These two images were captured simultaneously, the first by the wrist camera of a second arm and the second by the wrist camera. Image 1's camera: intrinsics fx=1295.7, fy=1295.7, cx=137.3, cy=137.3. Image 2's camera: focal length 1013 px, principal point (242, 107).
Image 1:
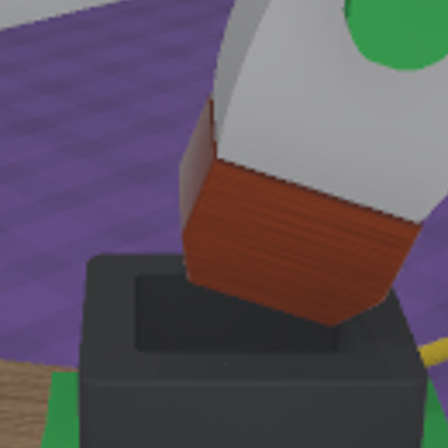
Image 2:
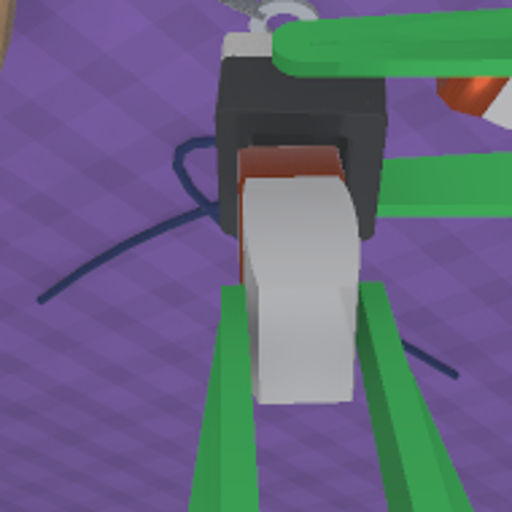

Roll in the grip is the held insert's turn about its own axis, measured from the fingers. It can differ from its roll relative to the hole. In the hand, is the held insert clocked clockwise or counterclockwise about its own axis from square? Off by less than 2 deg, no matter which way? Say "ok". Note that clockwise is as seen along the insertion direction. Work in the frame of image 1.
ok
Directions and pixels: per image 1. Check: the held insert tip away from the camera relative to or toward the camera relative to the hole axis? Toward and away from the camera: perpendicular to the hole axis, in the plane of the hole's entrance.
away
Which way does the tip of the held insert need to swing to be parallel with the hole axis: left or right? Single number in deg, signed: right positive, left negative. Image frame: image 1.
20.0
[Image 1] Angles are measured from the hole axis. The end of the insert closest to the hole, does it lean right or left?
It leans left.
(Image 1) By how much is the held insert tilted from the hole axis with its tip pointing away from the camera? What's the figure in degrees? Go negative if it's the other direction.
3.9
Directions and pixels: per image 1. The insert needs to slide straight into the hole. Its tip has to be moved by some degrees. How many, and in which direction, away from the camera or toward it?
3.9 degrees, toward the camera.
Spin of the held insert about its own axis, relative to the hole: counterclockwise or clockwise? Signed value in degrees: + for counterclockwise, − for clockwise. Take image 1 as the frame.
0.0
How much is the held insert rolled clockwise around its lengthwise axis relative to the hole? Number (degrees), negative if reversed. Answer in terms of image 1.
0.0
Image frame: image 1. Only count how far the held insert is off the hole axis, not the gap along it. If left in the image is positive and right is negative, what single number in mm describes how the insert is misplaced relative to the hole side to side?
-1.8 mm
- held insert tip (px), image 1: (258, 272)
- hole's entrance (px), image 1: (243, 311)
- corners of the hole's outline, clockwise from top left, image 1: (134, 273), (340, 273), (366, 353), (133, 353)
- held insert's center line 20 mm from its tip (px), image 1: (317, 146)
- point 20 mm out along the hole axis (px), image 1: (248, 170)
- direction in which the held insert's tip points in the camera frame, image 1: [-0.33, 0.84, 0.42]
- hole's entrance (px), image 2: (298, 180)
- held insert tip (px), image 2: (285, 188)
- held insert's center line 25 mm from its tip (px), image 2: (294, 254)
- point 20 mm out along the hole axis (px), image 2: (296, 254)
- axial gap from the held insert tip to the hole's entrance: 4.2 mm
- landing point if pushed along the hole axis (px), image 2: (285, 173)
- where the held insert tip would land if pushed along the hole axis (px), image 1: (257, 300)
